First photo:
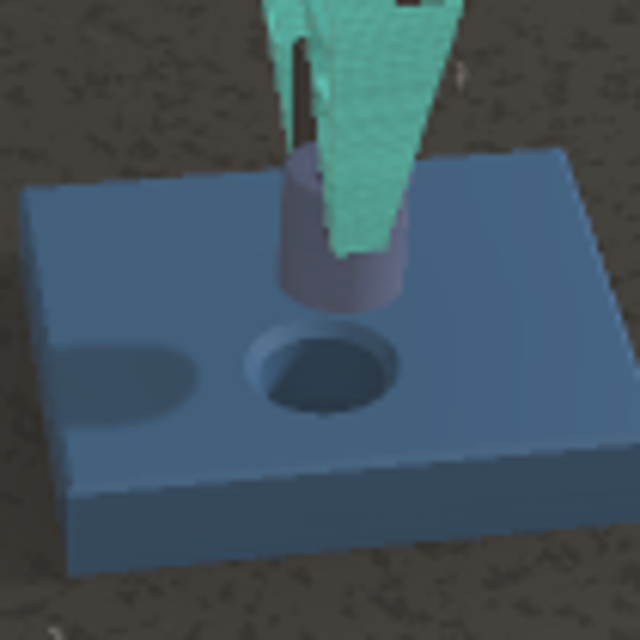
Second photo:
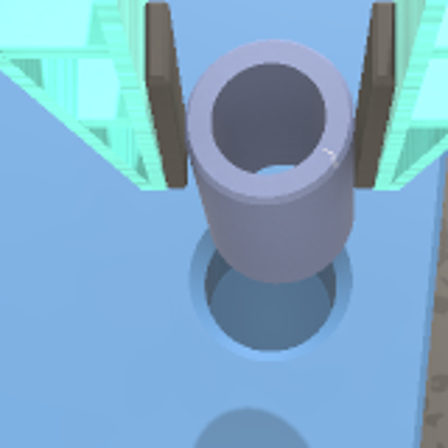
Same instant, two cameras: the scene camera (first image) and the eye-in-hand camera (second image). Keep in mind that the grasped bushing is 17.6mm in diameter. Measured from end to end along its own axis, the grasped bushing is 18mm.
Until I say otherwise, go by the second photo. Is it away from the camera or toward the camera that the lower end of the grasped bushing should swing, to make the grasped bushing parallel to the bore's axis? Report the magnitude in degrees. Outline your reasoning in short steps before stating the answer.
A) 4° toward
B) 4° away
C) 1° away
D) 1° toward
If it were straight, the grasped bushing would be seen about 25° from end-on
It's seen about 29° from end-on
Its upper end leans 29 - 25 = 4° away from the camera, so its lower end points toward the camera
Final answer: B

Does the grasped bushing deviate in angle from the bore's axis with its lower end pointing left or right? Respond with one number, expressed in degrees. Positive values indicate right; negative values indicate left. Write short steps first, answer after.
Lower end at (280, 212)
10 mm back along its center line: (274, 164)
If it were straight, that would be at (282, 170)
The difference has a component of 7.7 px left
At about 9.11 px/mm, that's 7.7 / 9.11 = 0.8 mm
Its upper end leans asin(0.8 / 10) = 5° that way, so its lower end points right
Final answer: 5

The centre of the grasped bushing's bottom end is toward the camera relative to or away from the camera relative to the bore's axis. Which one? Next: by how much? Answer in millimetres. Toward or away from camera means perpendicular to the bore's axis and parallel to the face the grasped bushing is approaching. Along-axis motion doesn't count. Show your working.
The second photo: lower end at (280, 212), bore at (270, 280)
The first photo: lower end at (339, 280), bore at (322, 365)
Let g be the gap along the axis, d the offset away from the second photo's camera, and s the offset to the right in the second photo
s ≈ 1.2 mm
In the second photo it looks 7.6 mm out along the axis: 0.37 g + 0.93 d - 0.01 s = 7.6
In the first photo it looks 11.8 mm out along the axis: 0.79 g + 0.14 d - 0.6 s = 11.8
Solving: g = 15.5 mm, d = 2.0 mm
Final answer: 2.0 mm away
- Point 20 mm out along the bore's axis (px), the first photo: (324, 251)
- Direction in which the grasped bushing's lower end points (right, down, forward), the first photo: [-0.10, 0.86, 0.50]
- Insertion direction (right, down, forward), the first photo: [-0.07, 0.81, 0.59]
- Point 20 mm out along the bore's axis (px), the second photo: (270, 211)
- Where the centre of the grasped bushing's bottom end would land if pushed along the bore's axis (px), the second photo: (279, 265)
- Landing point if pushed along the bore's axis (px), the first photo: (338, 368)
